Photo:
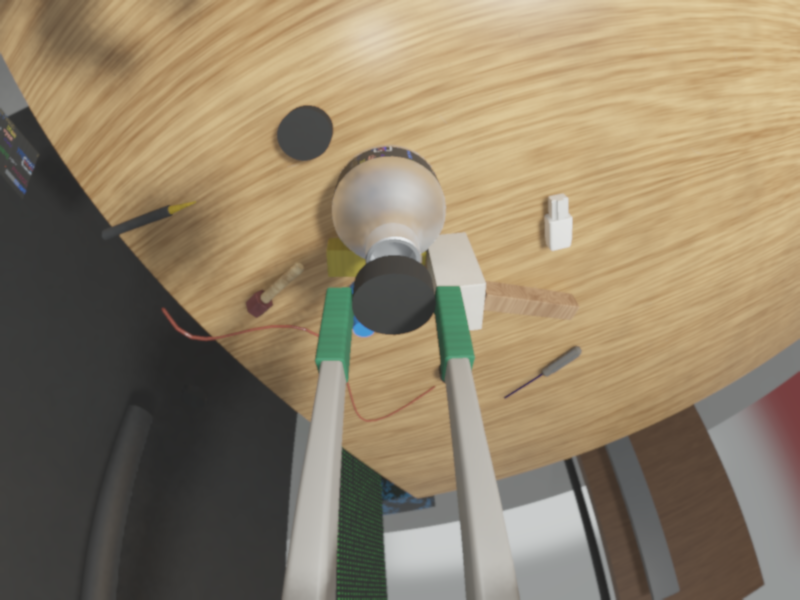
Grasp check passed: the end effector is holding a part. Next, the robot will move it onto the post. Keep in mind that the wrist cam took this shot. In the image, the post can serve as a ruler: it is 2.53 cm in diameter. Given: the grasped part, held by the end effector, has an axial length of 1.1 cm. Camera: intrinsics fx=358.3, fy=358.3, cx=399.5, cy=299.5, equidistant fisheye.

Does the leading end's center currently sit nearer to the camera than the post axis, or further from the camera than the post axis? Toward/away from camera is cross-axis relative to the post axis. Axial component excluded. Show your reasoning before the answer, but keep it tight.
Leading end at [393, 286], post at [393, 261]
Gap along the axis ≈ 24.9 mm
Pushed straight on, it lands at [390, 250]
Its miss has a component of 11.6 px nearer to the camera
Scale that way ≈ 1.85 px/mm
Offset = 11.6 / 1.85 = 6.3 mm
=> nearer
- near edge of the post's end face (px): [391, 238]
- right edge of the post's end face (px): [420, 259]
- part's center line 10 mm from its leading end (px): [393, 304]
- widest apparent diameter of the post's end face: 54 px
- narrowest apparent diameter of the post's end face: 44 px
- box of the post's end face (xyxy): [366, 238, 420, 282]
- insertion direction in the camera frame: [-0.07, -0.67, 0.74]
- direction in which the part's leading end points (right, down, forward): [-0.04, -0.67, 0.74]
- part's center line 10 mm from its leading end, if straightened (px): [394, 304]
